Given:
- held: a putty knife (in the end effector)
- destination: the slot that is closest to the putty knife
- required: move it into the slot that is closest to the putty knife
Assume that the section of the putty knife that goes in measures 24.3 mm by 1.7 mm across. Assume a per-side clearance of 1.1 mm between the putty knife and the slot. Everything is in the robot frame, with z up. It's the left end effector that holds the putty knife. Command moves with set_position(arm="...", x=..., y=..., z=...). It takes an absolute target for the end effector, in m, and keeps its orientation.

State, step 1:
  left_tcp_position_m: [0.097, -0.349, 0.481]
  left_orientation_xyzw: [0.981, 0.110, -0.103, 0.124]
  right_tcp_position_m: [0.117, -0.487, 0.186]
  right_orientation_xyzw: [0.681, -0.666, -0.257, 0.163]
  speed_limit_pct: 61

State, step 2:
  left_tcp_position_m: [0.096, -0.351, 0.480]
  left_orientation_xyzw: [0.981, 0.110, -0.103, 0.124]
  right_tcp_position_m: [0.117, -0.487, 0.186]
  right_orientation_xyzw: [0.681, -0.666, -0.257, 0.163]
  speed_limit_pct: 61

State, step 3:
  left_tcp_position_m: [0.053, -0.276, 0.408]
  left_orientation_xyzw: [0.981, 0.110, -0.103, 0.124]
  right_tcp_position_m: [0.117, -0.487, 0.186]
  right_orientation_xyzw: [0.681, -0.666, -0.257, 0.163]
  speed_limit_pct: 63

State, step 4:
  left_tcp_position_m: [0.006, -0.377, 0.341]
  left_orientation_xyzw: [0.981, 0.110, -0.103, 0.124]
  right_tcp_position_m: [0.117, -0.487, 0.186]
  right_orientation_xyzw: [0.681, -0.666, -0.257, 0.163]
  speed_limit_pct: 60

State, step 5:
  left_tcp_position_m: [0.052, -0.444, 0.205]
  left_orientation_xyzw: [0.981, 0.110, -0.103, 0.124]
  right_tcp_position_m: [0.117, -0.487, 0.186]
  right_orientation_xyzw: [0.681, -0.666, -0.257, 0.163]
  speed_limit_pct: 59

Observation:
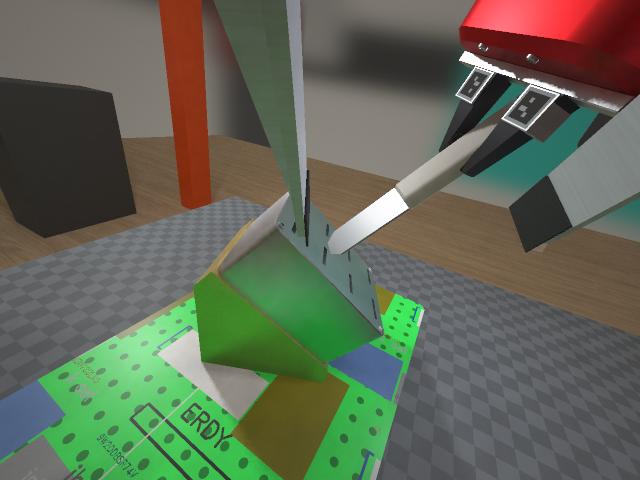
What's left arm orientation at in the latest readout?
[0.981, 0.110, -0.103, 0.124]
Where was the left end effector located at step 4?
[0.006, -0.377, 0.341]
